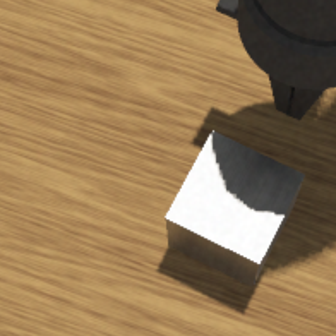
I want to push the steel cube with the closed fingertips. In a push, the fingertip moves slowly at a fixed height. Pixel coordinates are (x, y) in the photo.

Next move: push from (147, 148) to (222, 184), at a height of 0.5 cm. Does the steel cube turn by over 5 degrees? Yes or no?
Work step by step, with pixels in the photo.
In the photo, it goes mostly right.
The center of mass is at (233, 211). Projected to the push's height, it's at (231, 223).
The push's line passes above the center of mass.
Pushing right, above the center of mass, turns it clockwise.
Answer: Yes
